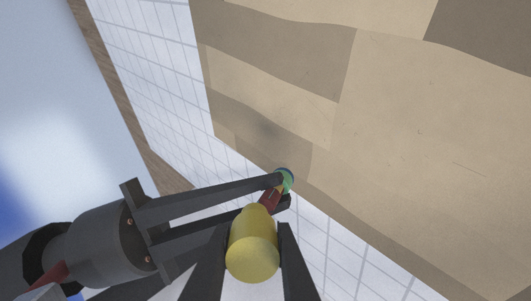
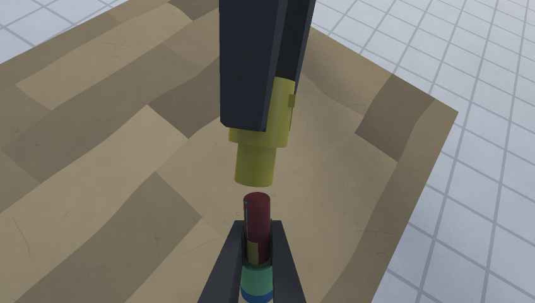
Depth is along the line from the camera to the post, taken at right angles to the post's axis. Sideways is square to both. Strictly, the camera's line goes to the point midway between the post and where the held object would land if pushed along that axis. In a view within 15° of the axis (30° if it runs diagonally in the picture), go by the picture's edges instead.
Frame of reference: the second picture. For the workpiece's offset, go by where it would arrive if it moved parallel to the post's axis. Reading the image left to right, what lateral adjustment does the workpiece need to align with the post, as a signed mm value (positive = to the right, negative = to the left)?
+1.4 mm

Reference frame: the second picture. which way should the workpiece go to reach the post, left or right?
right

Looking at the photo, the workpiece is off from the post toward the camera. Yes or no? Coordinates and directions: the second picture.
Yes

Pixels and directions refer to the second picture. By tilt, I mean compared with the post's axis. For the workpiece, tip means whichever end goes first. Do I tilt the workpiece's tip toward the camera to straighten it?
No.

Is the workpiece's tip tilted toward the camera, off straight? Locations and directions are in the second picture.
Yes.

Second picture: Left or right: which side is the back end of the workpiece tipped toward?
Right
